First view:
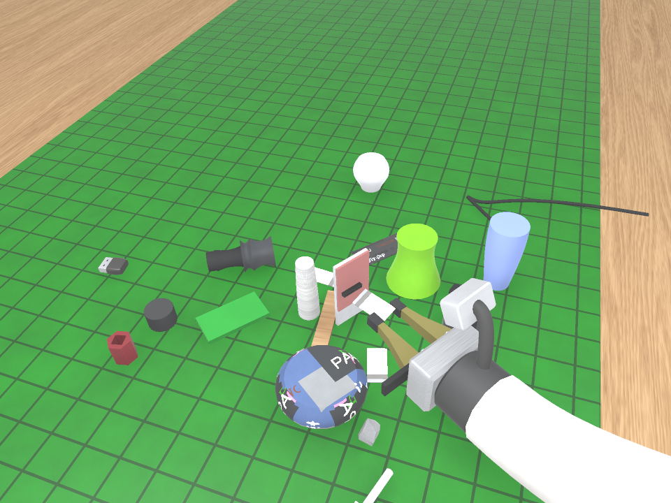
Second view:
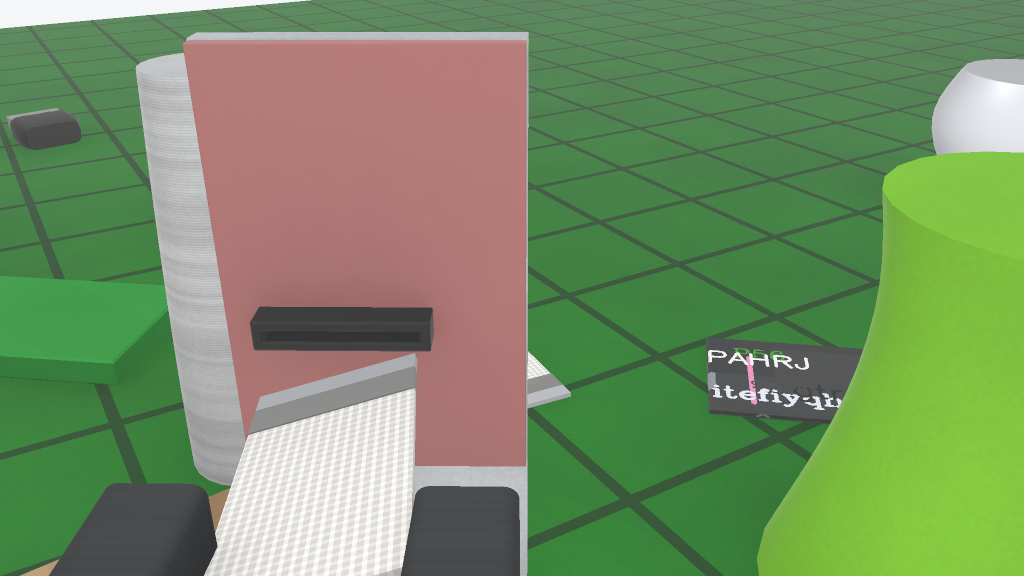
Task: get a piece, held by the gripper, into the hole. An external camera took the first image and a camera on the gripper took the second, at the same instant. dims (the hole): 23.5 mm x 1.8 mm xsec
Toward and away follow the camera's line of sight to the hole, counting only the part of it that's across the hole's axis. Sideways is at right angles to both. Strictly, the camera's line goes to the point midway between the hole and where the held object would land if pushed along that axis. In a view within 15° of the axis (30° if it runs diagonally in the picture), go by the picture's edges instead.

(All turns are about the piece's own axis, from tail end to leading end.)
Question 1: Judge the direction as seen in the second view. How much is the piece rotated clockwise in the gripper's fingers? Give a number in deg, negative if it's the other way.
-15
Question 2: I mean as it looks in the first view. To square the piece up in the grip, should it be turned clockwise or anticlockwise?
Clockwise
